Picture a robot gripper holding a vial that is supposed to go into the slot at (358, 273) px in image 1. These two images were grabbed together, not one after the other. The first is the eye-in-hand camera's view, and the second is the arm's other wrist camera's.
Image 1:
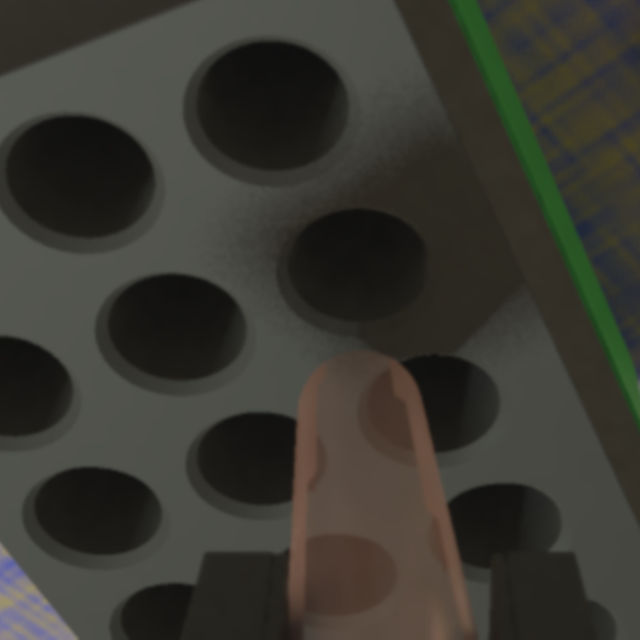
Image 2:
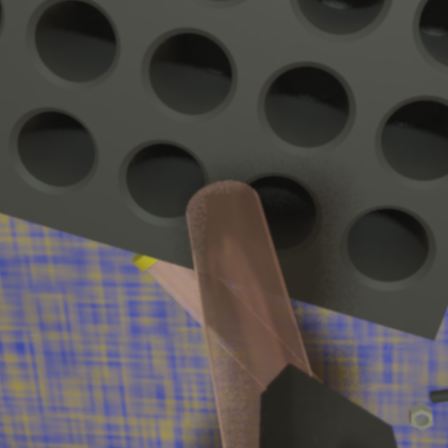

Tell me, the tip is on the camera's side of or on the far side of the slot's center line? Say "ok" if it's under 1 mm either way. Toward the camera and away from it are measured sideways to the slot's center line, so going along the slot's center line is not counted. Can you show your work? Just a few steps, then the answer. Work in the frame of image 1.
Image 1: tip at (360, 410), slot at (358, 273)
Image 2: tip at (223, 206), slot at (275, 216)
Let g be the gap along the axis, d the offset away from image 1's camera, and s the offset to the right in image 1
s ≈ 0.5 mm
In image 1 it looks 21.0 mm out along the axis: 0.64 g + 0.77 d = 21.0
In image 2 it looks 0.9 mm out along the axis: 0.45 g - 0.39 d + 0.8 s = 0.9
Solving: g = 14.4 mm, d = 15.3 mm
=> far side
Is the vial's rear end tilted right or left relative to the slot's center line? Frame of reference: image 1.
right
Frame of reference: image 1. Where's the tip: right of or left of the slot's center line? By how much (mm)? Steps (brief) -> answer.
Tip at (360, 410), slot at (358, 273)
Gap along the axis ≈ 14.5 mm
Pushed straight in, it lands at (360, 345)
Its miss has a component of 3.0 px right
Scale that way ≈ 6.0 px/mm
Offset = 3.0 / 6.0 = 0.5 mm
=> right, 0.5 mm
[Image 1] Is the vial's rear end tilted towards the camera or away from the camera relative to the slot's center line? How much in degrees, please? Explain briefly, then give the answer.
If it were straight, the vial would be seen about 46° from end-on
It's seen about 20° from end-on
Its rear end leans 46 - 20 = 26° towards the camera, so its tip points away from the camera
=> towards, 26°
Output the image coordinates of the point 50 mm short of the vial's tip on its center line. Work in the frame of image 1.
(374, 565)
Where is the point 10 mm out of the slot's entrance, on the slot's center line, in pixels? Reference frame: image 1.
(358, 315)
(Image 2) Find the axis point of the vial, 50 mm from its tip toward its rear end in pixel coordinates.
(261, 374)
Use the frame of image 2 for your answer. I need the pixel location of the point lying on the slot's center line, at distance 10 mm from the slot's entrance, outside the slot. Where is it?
(271, 232)
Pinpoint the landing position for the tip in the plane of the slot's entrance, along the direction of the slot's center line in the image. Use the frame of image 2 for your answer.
(232, 184)
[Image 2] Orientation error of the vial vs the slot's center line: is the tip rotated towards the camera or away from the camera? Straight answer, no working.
towards
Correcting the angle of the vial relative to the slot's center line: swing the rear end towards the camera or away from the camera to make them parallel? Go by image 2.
towards
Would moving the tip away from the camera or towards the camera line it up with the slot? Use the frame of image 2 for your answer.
away
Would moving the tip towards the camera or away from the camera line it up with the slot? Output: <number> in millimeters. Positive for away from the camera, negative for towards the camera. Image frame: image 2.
+5.1
